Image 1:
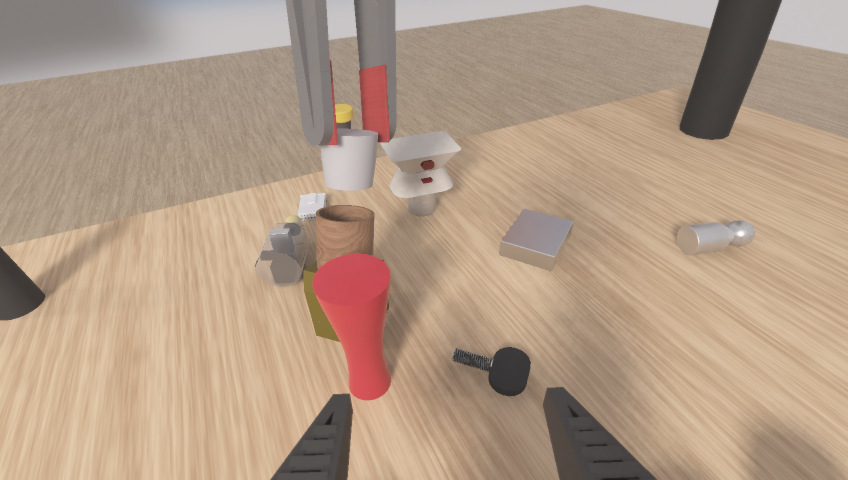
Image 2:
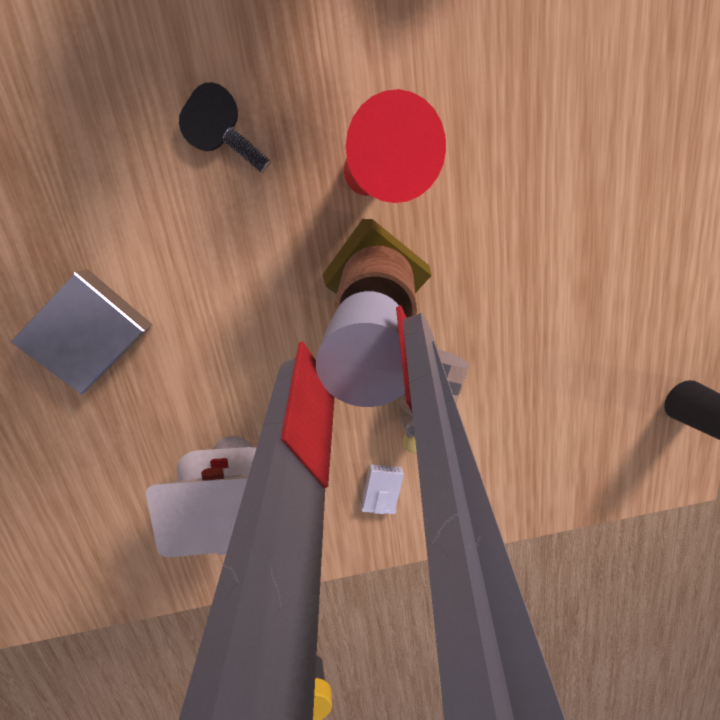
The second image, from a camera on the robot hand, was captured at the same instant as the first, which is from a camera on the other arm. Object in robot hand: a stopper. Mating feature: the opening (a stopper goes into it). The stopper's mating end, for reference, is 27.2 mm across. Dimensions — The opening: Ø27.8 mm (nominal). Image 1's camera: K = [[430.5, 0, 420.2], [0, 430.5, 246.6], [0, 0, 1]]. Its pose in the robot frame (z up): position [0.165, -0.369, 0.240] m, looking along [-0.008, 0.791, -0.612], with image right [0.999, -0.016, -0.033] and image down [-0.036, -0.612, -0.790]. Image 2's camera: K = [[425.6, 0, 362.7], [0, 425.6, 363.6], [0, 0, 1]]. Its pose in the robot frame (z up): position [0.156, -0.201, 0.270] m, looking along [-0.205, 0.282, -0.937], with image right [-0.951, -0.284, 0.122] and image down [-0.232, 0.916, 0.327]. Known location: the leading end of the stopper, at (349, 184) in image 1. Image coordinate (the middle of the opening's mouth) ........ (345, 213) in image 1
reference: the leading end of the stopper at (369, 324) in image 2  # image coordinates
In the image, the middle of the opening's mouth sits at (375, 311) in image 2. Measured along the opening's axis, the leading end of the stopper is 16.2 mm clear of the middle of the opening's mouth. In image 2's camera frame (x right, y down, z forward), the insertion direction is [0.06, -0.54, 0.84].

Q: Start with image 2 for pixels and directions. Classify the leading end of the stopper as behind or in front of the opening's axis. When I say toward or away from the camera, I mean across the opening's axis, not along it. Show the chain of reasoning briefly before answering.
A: Image 2: leading end at (369, 324), opening at (375, 311)
Image 1: leading end at (349, 184), opening at (345, 213)
Let g be the gap along the axis, d the offset away from image 2's camera, and s the offset to the right in image 2
s ≈ -1.7 mm
In image 2 it looks 4.4 mm out along the axis: 0.44 g + 0.9 d + 0.01 s = 4.4
In image 1 it looks 14.6 mm out along the axis: 0.95 g + 0.3 d - 0.03 s = 14.6
Solving: g = 16.3 mm, d = -3.1 mm
=> In front
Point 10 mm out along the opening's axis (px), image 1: (345, 194)
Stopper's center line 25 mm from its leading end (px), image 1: (348, 135)
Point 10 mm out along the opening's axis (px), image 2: (374, 324)
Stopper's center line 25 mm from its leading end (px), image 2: (366, 365)
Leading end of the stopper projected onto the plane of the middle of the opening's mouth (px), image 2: (371, 304)
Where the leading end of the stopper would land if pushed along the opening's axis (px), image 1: (349, 214)
